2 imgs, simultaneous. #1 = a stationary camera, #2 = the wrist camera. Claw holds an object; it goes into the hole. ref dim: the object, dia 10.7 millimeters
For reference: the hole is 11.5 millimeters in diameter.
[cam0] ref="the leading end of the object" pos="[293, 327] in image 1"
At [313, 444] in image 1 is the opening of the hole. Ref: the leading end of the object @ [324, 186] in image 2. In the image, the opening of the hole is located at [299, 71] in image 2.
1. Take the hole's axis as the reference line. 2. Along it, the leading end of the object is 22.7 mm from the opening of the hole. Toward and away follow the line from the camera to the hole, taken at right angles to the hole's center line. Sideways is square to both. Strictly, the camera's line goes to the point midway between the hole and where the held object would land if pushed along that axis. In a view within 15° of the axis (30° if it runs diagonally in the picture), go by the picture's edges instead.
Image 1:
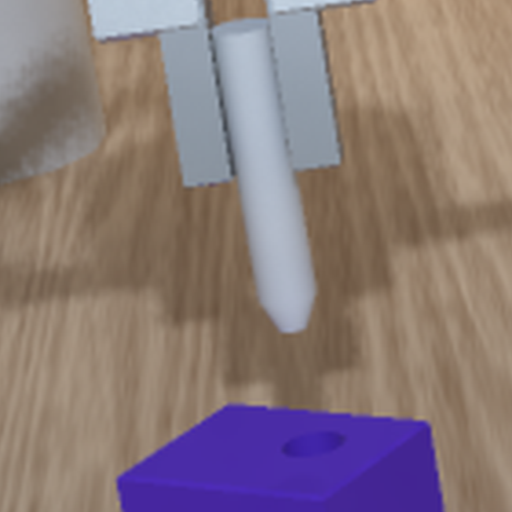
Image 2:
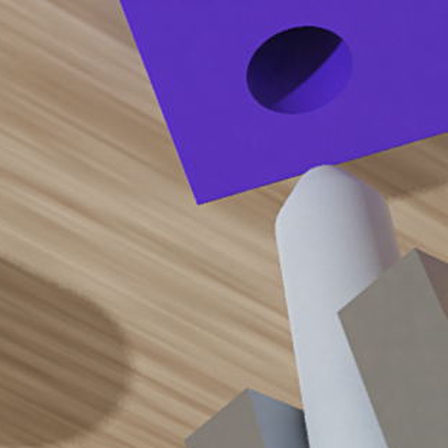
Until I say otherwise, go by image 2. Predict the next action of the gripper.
It's lined up and straight, so guide it straight in.
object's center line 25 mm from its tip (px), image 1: [270, 195]
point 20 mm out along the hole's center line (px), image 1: [295, 341]
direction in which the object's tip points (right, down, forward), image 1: [0.13, 0.95, 0.29]
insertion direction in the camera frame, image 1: [0.13, 0.95, 0.29]
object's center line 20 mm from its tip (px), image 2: [350, 311]
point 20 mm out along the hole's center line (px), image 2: [319, 170]
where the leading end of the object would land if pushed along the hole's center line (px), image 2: [300, 71]
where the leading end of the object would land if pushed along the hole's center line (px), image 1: [313, 444]
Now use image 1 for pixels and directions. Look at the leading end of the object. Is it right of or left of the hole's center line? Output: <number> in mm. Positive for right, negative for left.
0
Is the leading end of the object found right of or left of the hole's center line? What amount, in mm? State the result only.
0 mm
